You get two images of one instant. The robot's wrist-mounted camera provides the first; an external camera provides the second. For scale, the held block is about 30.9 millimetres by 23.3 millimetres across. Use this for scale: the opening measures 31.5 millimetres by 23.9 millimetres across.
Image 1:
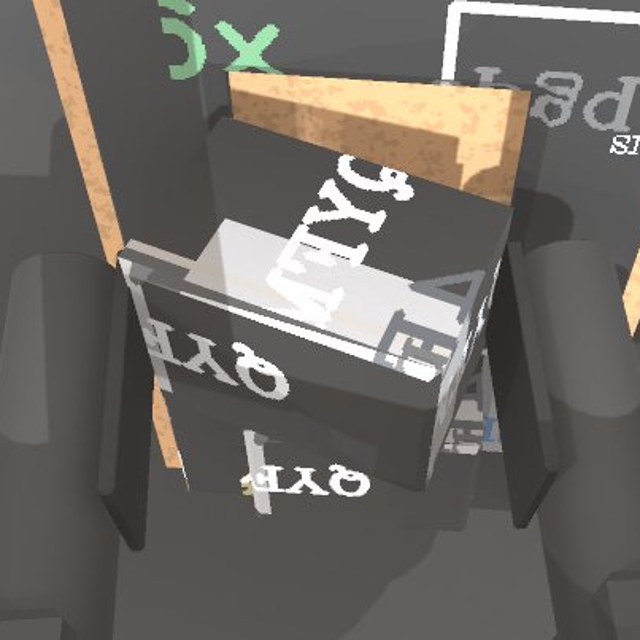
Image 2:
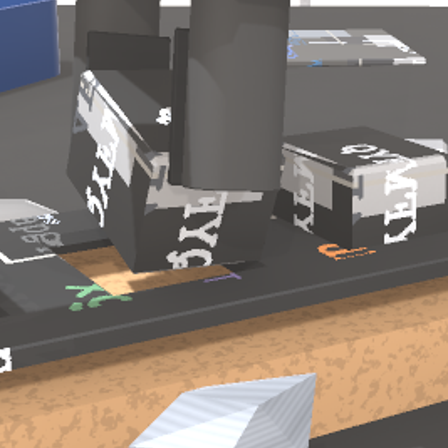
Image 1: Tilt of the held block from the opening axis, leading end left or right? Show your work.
Leading end at (365, 232)
20 mm back along its center line: (286, 376)
If it were straight, that would be at (351, 381)
The difference has a component of 65.9 px left
At about 10.45 px/mm, that's 65.9 / 10.45 = 6.3 mm
Its rear end leans asin(6.3 / 20) = 18° that way, so its leading end points right
Answer: right
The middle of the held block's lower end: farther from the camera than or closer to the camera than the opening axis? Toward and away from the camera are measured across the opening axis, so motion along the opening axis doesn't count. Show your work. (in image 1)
Image 1: leading end at (365, 232), opening at (375, 180)
Image 2: leading end at (160, 220), opening at (146, 251)
Let g be the gap along the axis, d the offset away from image 1's camera, and s the offset to the right in image 1
s ≈ -0.5 mm
In image 1 it looks 5.6 mm out along the axis: 0.67 g + 0.74 d = 5.6
In image 2 it looks 5.4 mm out along the axis: 0.95 g + 0.11 d + 0.29 s = 5.4
Solving: g = 5.5 mm, d = 2.6 mm
Answer: farther
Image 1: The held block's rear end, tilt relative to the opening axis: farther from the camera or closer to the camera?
farther
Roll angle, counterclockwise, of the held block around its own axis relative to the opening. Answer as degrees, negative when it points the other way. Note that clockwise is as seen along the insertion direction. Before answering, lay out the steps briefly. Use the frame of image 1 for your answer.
Across its leading end, its midline runs from (245, 192) to (492, 273)
Matched to the opening, that would run from (245, 193) to (492, 272)
So it's rolled about 1° clockwise
Answer: -1
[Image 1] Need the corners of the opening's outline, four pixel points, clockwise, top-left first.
(221, 80), (534, 101), (503, 263), (242, 247)
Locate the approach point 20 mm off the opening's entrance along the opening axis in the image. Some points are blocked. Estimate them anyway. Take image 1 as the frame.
(362, 320)
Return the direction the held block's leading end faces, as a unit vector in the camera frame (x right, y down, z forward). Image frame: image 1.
[0.36, -0.75, 0.55]
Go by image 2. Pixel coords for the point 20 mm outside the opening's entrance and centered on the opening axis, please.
(142, 139)
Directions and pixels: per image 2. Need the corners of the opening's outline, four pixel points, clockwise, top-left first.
(47, 239), (170, 219), (251, 265), (118, 290)
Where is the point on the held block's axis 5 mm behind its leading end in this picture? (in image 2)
(165, 195)
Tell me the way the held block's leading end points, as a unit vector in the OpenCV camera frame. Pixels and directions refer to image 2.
[-0.25, 0.85, 0.47]
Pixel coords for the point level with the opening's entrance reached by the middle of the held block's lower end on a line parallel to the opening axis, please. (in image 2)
(161, 250)
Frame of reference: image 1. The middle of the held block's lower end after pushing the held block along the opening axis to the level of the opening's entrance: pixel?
(369, 196)
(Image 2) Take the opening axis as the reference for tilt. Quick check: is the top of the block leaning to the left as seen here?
No.
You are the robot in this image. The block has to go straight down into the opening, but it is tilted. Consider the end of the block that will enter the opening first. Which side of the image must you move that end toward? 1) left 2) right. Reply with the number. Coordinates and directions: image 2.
2
